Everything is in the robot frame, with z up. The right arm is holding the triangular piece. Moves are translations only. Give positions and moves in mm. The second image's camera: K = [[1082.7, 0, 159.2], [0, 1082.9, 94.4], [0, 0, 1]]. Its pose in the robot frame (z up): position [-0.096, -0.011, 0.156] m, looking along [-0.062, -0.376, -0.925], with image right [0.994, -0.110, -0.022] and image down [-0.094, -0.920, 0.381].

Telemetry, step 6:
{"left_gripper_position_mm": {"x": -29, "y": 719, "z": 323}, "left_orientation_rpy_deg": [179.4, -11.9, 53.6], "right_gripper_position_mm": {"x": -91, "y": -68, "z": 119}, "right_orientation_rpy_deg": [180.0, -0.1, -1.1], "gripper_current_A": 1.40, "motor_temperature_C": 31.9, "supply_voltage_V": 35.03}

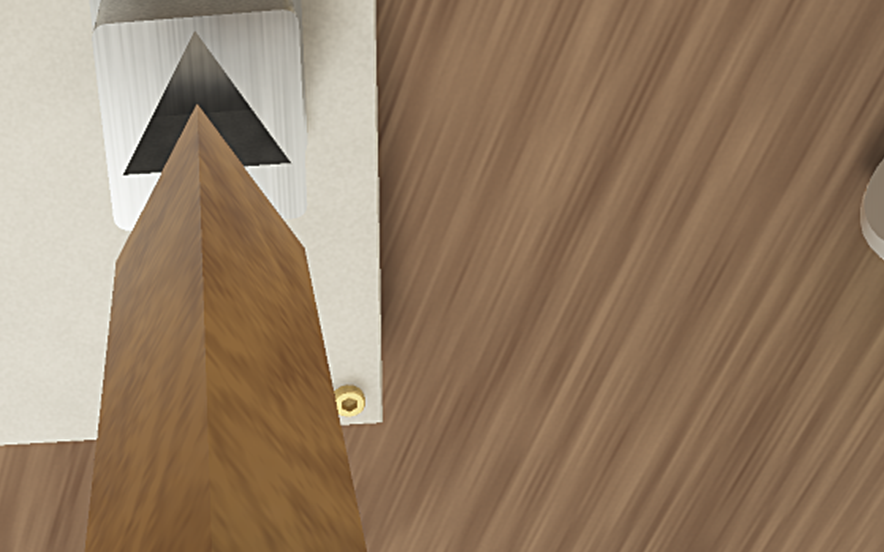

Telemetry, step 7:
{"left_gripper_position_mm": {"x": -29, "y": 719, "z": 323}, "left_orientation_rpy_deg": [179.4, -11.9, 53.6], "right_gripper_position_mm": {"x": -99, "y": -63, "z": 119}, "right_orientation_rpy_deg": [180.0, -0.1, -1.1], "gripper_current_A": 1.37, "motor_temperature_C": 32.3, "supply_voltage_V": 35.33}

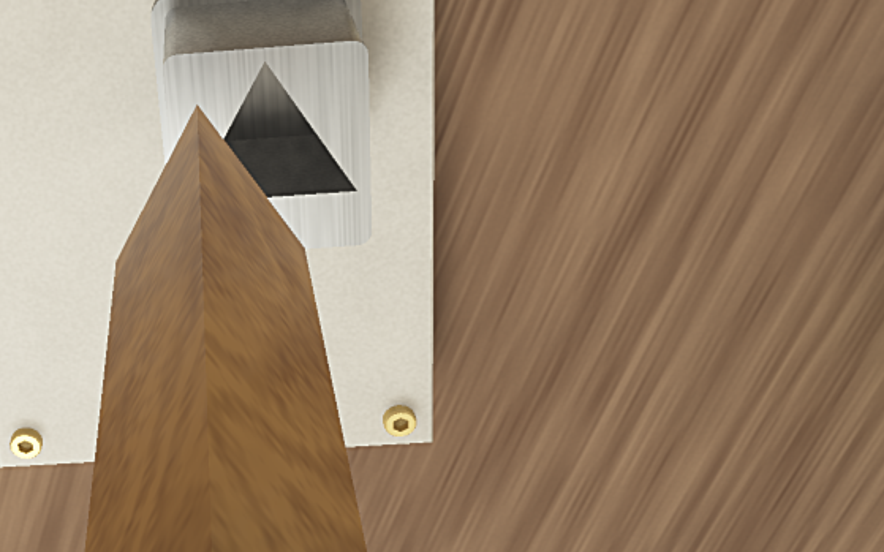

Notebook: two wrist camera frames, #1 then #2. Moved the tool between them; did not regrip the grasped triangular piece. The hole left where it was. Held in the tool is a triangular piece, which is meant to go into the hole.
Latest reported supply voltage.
35.33 V
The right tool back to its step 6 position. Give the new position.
{"x": -91, "y": -68, "z": 119}
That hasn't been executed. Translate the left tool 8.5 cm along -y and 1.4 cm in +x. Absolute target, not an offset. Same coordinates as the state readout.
{"x": -15, "y": 634, "z": 323}
